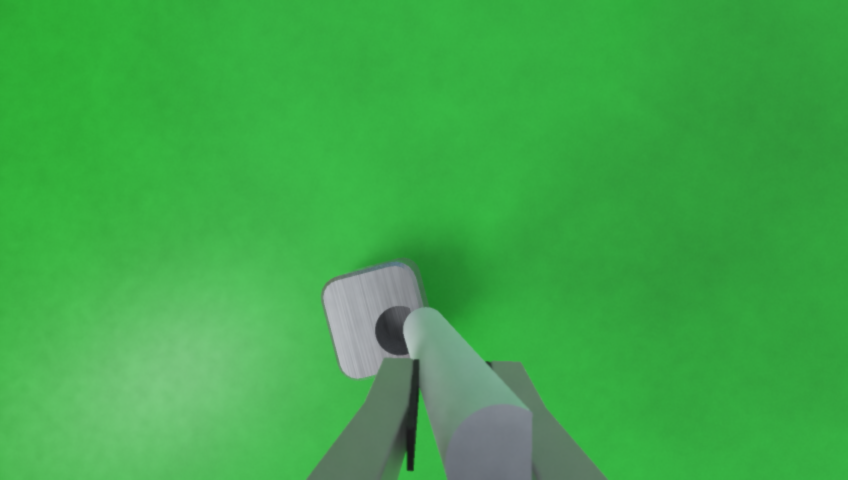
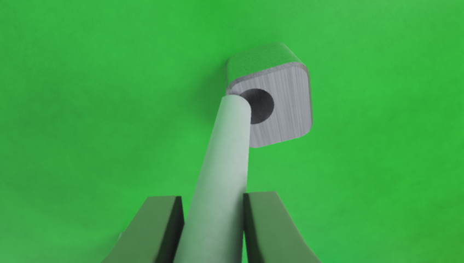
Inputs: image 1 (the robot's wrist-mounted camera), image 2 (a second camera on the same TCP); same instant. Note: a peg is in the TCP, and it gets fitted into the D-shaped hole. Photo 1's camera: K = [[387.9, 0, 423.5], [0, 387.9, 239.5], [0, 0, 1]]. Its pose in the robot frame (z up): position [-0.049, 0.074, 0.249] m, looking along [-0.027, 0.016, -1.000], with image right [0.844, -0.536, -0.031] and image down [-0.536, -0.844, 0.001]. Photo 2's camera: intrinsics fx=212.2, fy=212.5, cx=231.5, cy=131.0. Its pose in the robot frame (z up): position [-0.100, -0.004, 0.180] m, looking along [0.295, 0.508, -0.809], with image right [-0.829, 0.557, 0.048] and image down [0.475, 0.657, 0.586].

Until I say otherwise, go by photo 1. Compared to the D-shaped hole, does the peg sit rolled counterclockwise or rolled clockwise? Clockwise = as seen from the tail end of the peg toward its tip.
clockwise
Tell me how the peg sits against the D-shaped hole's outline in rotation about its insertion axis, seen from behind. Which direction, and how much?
Clockwise, 16 degrees
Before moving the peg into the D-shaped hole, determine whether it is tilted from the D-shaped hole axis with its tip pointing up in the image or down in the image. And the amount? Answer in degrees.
1 deg down
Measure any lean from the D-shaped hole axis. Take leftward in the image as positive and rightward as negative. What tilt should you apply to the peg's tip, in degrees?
-9°
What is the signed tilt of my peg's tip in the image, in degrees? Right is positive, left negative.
-9°
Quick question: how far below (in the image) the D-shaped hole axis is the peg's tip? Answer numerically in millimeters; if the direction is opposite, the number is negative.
-1
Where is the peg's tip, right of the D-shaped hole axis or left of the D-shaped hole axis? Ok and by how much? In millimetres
11 mm right
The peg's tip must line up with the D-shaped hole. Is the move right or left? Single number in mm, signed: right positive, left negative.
-11
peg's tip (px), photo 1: (425, 329)
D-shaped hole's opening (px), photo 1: (399, 330)
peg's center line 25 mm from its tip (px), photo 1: (434, 344)
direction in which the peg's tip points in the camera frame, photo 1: [-0.12, 0.01, 0.99]
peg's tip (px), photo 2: (232, 111)
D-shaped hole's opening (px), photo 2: (253, 107)
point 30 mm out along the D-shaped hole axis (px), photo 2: (263, 144)
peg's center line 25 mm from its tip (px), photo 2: (227, 142)
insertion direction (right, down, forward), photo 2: [-0.05, -0.59, 0.81]
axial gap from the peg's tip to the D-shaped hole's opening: 1 mm
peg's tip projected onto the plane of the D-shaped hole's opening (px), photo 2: (232, 109)
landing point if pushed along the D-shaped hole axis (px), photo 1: (425, 328)
